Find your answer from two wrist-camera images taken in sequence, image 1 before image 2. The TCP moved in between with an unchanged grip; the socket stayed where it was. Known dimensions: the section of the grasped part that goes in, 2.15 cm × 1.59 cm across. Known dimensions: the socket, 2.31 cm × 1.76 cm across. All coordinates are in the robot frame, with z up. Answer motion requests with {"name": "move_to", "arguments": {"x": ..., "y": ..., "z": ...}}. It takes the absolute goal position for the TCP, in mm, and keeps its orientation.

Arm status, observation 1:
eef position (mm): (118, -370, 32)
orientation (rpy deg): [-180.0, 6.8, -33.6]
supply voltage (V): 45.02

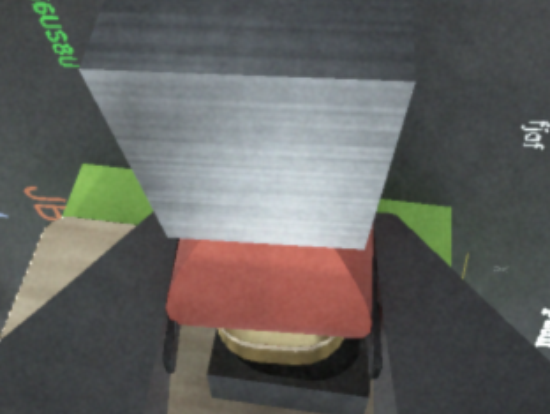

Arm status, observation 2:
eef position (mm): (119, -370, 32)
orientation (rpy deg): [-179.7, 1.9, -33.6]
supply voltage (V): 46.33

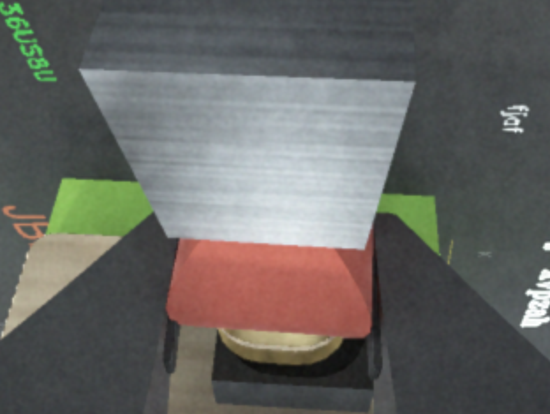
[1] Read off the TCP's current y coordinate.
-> -370 mm
